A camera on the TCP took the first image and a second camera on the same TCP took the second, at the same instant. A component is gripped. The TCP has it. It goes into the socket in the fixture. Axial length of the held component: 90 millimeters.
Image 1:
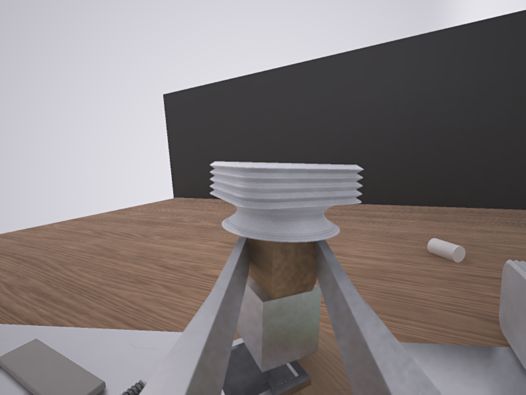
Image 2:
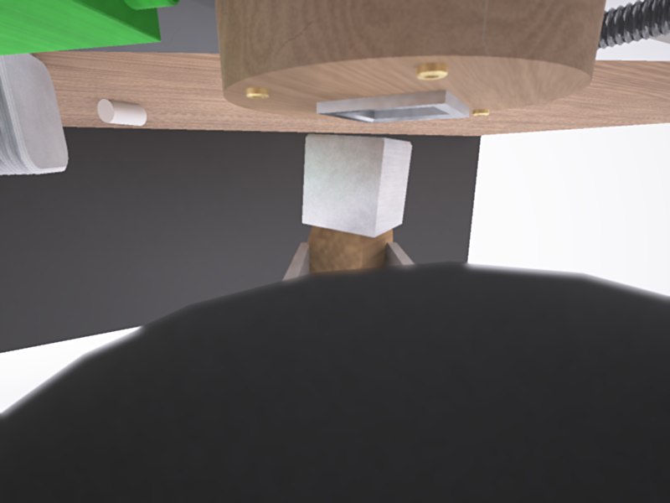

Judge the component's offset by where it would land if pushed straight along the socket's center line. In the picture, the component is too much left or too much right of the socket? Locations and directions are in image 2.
Too much left

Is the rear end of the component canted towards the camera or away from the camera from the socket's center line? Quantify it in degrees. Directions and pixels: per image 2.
Away, 1 degree

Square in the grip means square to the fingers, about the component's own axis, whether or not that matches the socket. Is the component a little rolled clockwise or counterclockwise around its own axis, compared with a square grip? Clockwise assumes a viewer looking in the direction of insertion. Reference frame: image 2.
Counterclockwise

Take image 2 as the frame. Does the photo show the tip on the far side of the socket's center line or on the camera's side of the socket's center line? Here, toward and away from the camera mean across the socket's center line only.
Far side

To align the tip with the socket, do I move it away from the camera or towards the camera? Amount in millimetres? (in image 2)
Towards, 4.5 mm

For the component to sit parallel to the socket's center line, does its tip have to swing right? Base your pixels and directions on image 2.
No

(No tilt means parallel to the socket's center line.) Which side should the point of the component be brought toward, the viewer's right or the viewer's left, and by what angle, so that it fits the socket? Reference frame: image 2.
The viewer's left, 5°
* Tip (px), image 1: (275, 342)
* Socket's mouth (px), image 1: (251, 364)
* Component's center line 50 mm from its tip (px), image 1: (278, 246)
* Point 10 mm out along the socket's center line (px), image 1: (249, 346)
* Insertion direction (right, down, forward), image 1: [0.05, 0.99, 0.14]
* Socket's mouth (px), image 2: (397, 115)
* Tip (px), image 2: (361, 137)
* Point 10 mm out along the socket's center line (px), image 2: (396, 145)
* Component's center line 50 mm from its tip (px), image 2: (350, 263)
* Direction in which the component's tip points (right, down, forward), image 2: [0.07, -0.95, -0.29]
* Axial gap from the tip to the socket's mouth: 7.1 mm
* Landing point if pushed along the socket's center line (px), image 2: (362, 117)
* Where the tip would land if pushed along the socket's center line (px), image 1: (275, 355)
